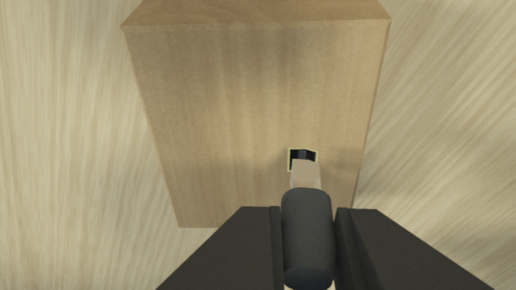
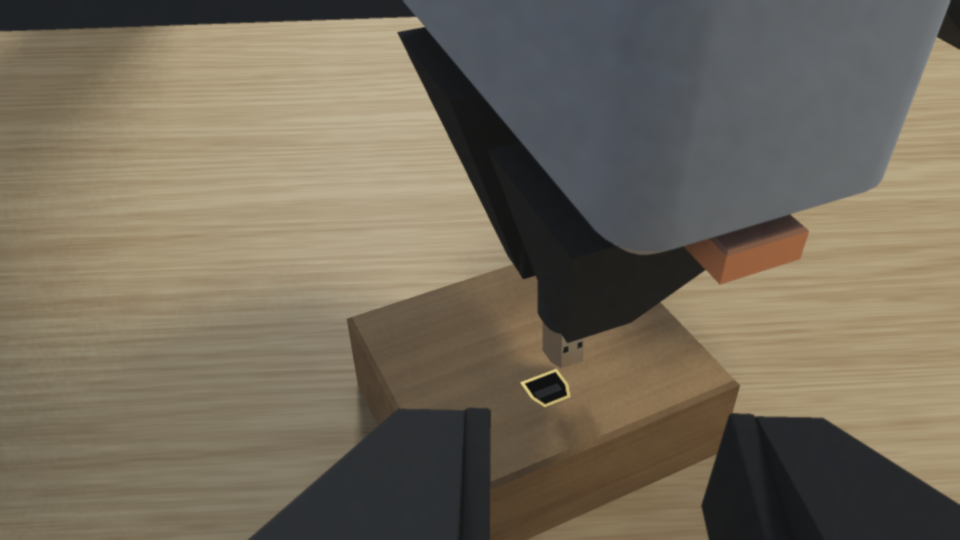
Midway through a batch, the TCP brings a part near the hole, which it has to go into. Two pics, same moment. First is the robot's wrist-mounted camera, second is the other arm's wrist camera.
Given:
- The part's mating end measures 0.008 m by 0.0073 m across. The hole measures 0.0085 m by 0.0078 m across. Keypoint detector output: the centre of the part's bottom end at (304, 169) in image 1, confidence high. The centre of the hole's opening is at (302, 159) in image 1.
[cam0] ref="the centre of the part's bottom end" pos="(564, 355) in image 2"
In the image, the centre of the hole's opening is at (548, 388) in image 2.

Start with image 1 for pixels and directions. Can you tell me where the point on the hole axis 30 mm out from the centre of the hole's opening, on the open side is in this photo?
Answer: (311, 242)

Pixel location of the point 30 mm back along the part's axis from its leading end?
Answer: (307, 266)

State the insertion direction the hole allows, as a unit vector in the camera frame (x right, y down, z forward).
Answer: [0.04, -0.64, 0.77]

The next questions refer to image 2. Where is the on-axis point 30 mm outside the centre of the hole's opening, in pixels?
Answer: (553, 294)

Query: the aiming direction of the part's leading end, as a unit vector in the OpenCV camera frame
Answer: [0.04, 0.79, 0.61]

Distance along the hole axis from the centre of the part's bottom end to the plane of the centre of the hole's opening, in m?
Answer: 0.009 m

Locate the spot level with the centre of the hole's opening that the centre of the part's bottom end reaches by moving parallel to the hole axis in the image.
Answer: (562, 381)

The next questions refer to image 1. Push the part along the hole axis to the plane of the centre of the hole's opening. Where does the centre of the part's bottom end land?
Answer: (302, 149)

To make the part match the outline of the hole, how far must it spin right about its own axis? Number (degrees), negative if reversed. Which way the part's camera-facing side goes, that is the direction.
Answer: -3

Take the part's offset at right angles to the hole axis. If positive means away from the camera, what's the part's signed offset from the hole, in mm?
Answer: -4 mm

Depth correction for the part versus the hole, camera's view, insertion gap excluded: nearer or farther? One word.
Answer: farther

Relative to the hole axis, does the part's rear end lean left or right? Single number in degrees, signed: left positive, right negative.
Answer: 3

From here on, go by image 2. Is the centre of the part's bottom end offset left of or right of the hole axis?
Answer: Right

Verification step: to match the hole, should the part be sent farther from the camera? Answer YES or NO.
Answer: NO

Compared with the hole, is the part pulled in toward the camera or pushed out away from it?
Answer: Pushed out
